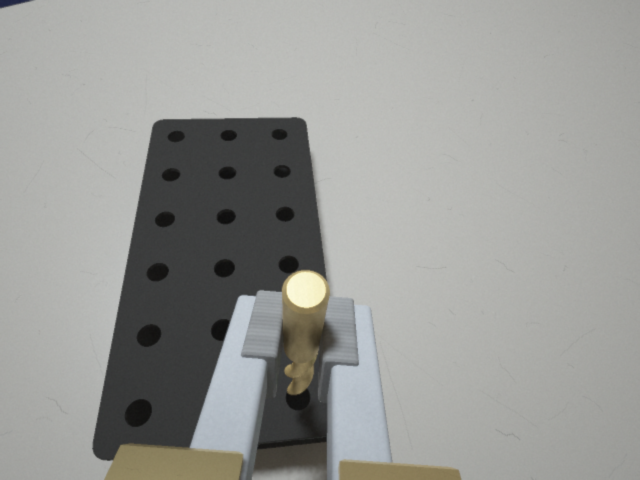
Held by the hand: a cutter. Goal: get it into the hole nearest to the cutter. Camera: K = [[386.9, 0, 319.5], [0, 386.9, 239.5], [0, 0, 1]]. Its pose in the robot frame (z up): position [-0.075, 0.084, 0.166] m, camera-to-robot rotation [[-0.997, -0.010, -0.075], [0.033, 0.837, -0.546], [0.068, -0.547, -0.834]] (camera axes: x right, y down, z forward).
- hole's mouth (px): [298, 397]
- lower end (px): [297, 384]
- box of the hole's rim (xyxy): [285, 384, 310, 410]
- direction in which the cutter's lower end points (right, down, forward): [-0.07, 0.55, 0.83]
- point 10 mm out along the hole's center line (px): [298, 392]
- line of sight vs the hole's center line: 11°
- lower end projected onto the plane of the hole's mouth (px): [297, 393]
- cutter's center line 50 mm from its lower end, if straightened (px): [301, 344]
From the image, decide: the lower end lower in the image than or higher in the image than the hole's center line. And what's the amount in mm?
higher, 1.4 mm
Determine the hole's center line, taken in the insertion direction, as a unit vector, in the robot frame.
[0.00, 0.00, -1.00]
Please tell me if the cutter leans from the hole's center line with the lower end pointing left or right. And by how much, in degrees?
0°
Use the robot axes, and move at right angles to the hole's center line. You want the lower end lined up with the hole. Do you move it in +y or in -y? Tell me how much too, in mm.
+y, 1.5 mm
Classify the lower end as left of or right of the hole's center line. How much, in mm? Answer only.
left, 0.5 mm
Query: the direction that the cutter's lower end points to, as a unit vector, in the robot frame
[0.00, 0.00, -1.00]
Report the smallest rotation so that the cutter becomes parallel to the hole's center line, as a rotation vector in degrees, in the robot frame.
[0, 0, 0]
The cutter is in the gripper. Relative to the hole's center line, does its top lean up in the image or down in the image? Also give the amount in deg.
0°
